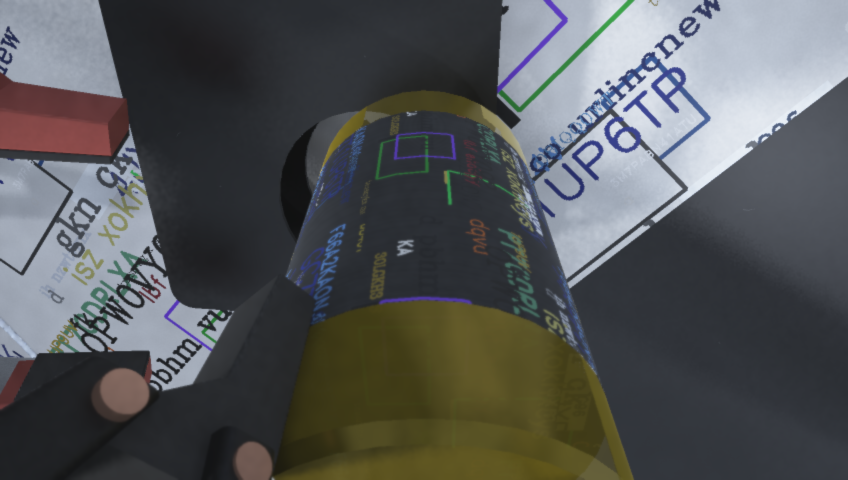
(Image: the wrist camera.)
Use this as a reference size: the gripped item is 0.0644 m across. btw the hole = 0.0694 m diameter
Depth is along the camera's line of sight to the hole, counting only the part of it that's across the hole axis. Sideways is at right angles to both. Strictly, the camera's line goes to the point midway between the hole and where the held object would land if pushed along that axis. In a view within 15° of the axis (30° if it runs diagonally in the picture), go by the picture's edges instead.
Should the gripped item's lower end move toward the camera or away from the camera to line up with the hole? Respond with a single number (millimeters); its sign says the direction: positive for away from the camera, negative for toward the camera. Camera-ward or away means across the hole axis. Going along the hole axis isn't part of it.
23
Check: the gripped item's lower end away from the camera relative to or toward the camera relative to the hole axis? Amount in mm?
toward, 23 mm
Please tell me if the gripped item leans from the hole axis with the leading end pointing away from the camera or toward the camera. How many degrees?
toward, 4.1 degrees
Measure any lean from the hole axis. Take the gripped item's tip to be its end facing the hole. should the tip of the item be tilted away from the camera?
yes
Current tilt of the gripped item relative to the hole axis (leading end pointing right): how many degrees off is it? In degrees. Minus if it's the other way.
-9.7
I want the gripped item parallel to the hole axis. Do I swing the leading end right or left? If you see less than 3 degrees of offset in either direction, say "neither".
right
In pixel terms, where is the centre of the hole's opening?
(370, 206)
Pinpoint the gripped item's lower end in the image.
(424, 187)
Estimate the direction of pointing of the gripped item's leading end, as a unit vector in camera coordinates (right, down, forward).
[0.00, -0.57, 0.82]
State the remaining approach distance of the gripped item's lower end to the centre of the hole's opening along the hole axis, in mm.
19 mm
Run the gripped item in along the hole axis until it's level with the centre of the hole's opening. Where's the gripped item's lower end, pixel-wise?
(431, 167)
